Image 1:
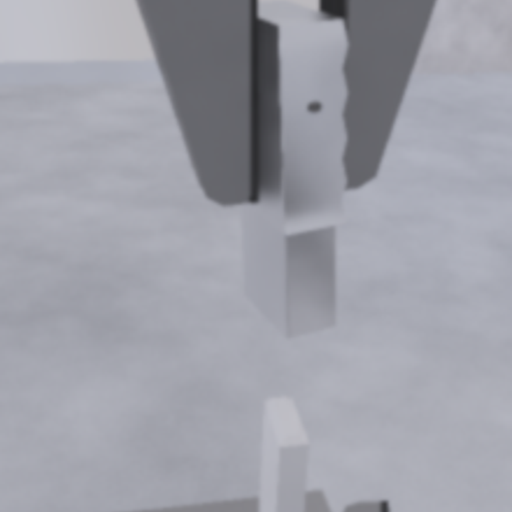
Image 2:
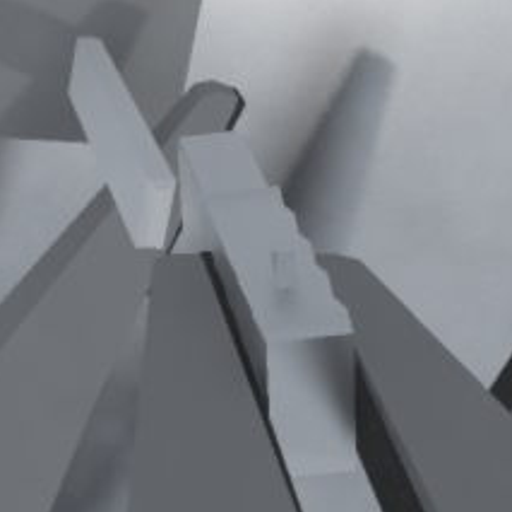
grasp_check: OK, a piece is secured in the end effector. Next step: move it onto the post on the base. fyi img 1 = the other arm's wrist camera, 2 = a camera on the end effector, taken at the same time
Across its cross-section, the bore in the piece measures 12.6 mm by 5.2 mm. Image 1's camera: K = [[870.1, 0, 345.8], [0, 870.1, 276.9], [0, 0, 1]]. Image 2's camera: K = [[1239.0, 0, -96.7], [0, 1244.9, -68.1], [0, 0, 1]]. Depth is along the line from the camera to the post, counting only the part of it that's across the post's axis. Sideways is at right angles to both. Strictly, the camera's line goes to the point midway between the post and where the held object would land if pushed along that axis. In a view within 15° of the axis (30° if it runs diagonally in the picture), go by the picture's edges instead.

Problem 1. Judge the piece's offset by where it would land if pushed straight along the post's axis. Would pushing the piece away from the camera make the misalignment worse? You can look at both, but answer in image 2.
No

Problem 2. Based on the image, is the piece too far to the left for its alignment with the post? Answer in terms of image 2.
No

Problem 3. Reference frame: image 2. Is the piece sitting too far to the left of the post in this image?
No

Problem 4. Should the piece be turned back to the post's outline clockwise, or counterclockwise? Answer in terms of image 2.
clockwise

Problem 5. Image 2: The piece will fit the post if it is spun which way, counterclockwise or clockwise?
clockwise

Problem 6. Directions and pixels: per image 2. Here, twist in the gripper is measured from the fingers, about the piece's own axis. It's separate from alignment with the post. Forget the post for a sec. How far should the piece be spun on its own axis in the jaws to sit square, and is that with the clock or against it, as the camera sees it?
7.5 degrees with the clock

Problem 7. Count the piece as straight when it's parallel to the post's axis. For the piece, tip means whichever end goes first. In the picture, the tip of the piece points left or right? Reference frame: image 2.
right

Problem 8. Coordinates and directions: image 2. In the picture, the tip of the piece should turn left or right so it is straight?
left

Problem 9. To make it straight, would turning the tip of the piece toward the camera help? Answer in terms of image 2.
Yes

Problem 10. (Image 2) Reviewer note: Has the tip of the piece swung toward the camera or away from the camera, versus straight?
The tip has swung 2.4° away from the camera.

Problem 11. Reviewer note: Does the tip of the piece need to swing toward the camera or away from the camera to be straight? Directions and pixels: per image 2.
The tip needs to swing 2.4° toward the camera.
